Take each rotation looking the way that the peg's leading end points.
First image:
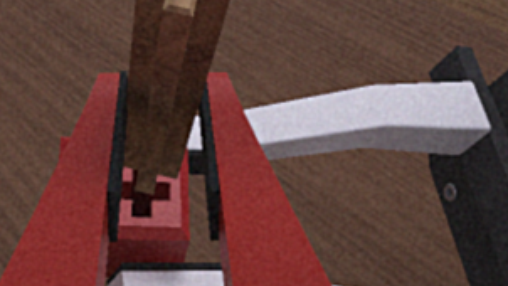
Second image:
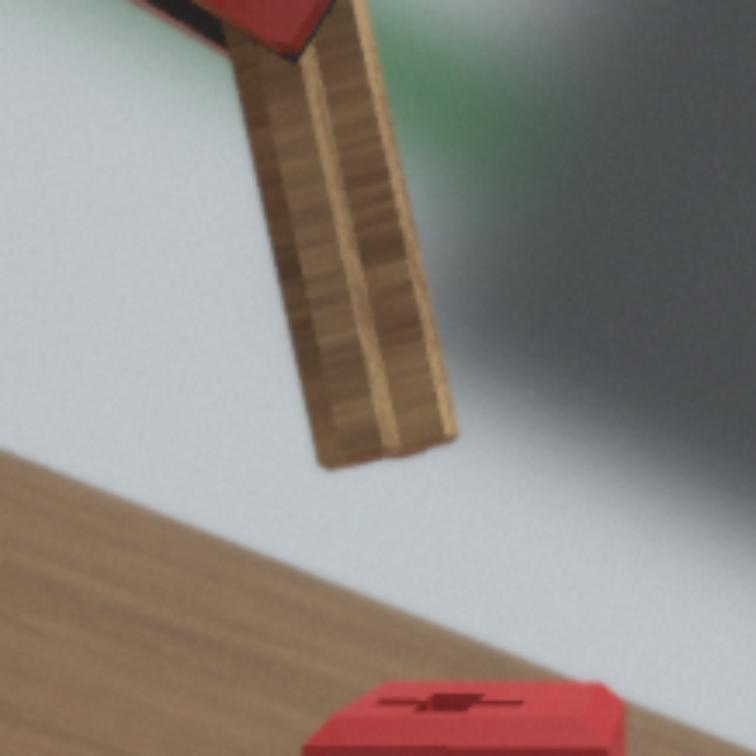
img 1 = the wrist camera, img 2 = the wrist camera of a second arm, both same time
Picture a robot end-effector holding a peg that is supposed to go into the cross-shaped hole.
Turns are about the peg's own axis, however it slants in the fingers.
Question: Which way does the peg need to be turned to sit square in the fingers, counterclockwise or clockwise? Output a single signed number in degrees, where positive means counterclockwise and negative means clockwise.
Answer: 13
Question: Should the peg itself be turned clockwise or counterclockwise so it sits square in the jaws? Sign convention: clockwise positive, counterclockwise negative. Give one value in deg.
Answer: -13
